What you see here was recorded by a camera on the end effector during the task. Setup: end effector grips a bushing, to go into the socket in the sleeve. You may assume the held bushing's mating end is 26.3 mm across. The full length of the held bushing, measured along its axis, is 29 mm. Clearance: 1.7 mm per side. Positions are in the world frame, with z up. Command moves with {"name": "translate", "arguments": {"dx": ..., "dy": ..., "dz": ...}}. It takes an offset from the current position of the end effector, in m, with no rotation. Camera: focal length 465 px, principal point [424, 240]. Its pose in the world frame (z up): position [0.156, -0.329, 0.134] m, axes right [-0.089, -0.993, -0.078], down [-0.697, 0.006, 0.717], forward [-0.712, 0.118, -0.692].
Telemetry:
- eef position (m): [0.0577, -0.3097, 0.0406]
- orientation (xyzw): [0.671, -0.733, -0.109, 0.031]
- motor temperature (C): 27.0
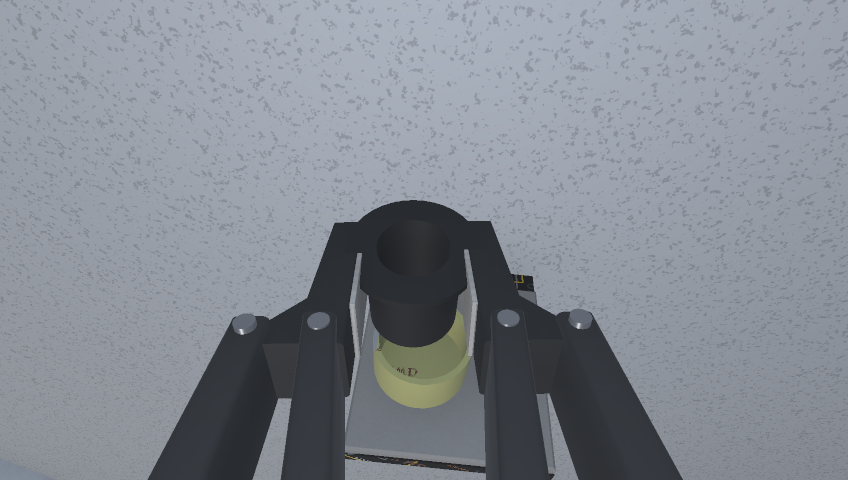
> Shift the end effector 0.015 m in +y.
{"name": "translate", "arguments": {"dx": 0.0000, "dy": 0.0150, "dz": 0.0000}}
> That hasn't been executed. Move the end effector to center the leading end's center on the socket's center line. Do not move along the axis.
{"name": "translate", "arguments": {"dx": -0.0006, "dy": -0.0040, "dz": -0.0006}}
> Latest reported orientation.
[0.671, -0.733, -0.109, 0.031]
